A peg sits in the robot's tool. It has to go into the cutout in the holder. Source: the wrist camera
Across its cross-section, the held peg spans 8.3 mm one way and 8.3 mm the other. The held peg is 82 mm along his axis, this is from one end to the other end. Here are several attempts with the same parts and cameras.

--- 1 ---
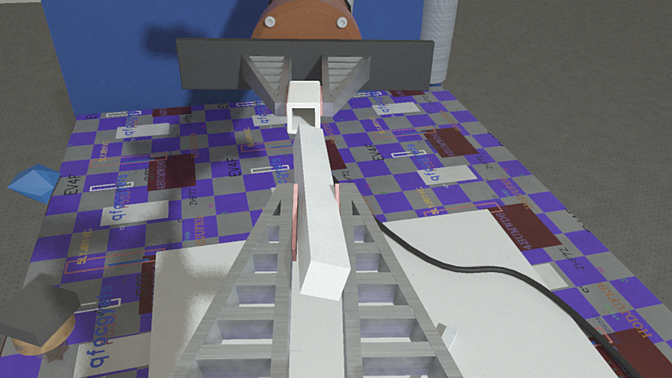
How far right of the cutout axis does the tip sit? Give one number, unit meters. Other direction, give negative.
0.0017
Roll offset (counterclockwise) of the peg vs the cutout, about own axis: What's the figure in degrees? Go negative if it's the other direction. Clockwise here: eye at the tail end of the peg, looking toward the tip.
-16.3
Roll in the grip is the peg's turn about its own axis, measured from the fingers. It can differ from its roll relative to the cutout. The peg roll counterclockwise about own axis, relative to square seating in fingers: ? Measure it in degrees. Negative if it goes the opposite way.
-16.2
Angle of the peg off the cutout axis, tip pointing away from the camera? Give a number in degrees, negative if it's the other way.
4.1
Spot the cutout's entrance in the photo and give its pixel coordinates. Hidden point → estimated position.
(303, 119)
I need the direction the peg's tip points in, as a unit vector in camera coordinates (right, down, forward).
[-0.09, -0.44, 0.89]

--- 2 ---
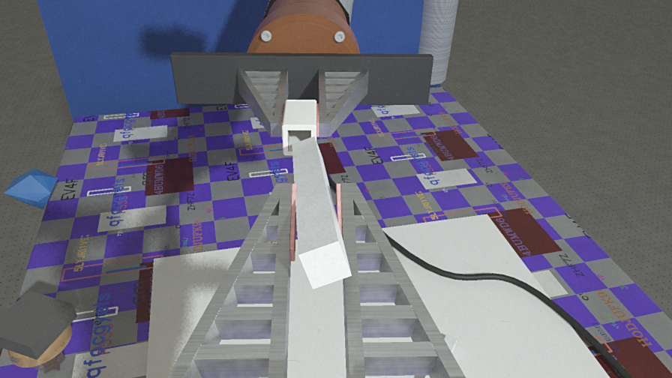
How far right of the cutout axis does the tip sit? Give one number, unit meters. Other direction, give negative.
0.0029
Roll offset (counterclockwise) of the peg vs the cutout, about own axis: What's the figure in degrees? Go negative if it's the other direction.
19.2
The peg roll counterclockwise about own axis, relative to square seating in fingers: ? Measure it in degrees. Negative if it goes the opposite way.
19.6
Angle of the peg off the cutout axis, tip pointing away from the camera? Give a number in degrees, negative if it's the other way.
11.0
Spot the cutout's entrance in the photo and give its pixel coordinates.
(299, 141)
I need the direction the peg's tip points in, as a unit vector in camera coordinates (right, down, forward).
[-0.10, -0.34, 0.93]

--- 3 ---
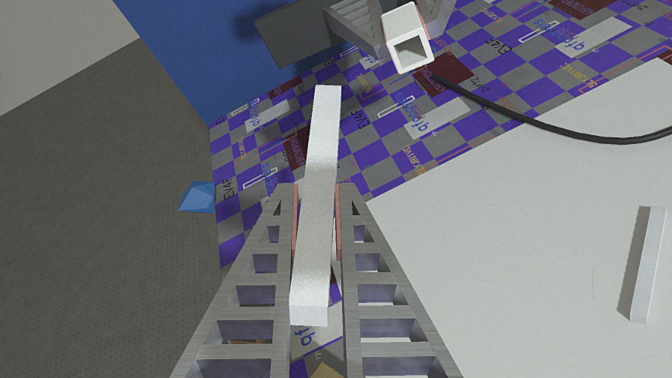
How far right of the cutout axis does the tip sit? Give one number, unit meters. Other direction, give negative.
-0.0281
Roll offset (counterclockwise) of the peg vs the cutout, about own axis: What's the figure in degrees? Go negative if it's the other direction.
-25.7
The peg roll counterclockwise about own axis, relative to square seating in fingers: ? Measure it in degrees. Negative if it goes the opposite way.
0.5
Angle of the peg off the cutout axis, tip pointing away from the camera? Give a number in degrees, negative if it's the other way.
-7.2
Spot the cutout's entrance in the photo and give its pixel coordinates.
(410, 52)
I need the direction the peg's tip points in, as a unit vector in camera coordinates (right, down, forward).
[0.04, -0.71, 0.70]

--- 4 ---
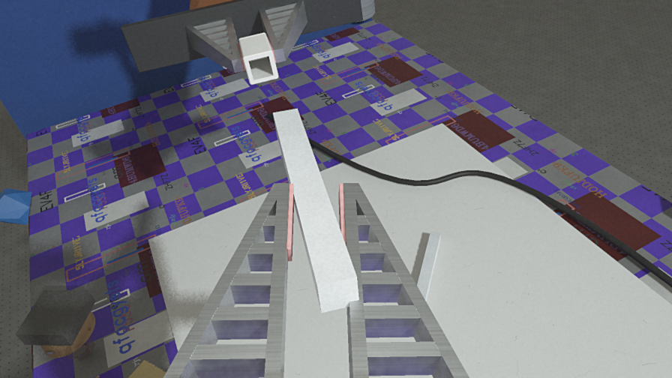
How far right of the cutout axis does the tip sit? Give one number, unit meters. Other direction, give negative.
0.0031
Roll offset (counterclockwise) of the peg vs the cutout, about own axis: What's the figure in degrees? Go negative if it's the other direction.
-3.9
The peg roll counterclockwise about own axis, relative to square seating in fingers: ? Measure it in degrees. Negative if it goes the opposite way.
6.4
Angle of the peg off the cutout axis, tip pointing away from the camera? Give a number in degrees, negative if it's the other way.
0.0
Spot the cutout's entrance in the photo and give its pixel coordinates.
(261, 68)
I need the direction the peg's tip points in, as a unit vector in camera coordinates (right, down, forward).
[-0.21, -0.55, 0.81]

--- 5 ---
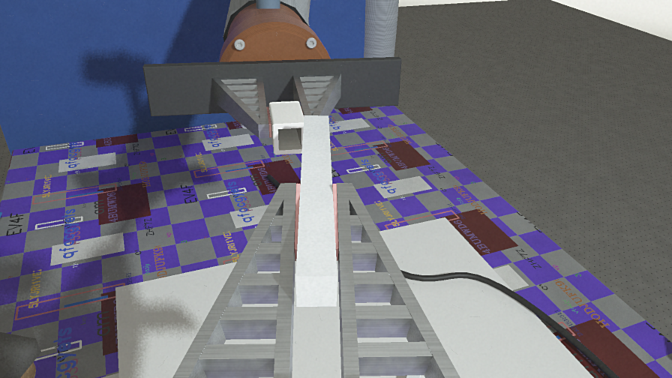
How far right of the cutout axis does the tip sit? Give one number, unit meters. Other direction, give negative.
0.0103
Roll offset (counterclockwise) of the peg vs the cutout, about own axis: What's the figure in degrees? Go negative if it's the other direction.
0.0
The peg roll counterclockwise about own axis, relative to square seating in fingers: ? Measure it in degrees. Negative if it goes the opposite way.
0.0
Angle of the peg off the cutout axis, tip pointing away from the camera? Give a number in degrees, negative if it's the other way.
-0.9
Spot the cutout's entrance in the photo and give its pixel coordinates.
(290, 139)
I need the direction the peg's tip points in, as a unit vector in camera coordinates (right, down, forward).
[-0.03, -0.51, 0.86]

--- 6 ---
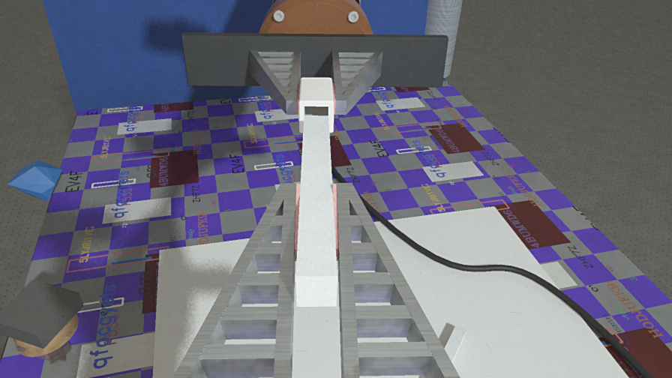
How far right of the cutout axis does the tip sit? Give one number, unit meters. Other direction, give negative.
0.0000
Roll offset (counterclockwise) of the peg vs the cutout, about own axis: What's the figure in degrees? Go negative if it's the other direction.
0.0
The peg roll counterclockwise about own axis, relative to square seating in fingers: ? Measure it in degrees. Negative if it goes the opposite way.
0.0
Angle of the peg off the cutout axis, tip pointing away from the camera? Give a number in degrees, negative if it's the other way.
0.0
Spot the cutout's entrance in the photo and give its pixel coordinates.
(316, 117)
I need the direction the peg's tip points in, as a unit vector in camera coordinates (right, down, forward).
[-0.03, -0.51, 0.86]

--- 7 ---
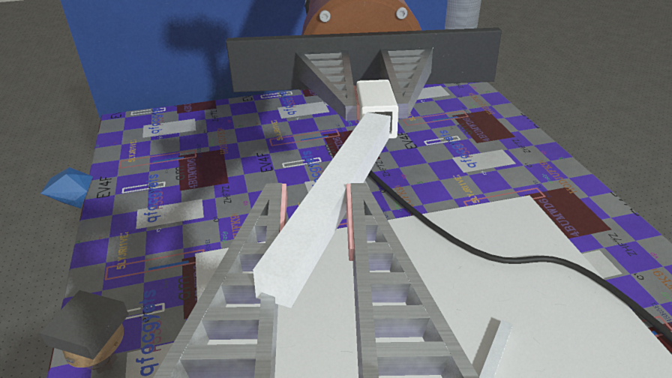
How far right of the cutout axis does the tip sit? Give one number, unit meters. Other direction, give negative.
-0.0008
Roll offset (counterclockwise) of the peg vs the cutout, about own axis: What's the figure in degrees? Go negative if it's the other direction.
-2.7
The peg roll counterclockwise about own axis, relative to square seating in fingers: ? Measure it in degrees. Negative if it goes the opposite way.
0.3
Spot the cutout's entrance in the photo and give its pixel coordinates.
(379, 123)
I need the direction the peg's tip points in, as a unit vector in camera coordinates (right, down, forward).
[0.34, -0.52, 0.79]

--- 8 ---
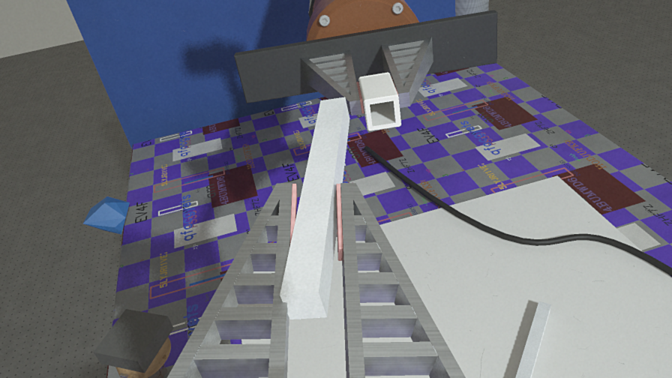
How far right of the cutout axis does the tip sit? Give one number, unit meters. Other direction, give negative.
-0.0159
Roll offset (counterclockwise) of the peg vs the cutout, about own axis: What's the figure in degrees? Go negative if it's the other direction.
2.6
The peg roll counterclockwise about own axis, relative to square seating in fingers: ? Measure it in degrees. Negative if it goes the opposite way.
12.9
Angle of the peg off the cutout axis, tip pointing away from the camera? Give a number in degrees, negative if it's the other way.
-6.6
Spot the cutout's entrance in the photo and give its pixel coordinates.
(382, 113)
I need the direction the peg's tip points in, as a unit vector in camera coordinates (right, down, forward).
[0.08, -0.63, 0.77]
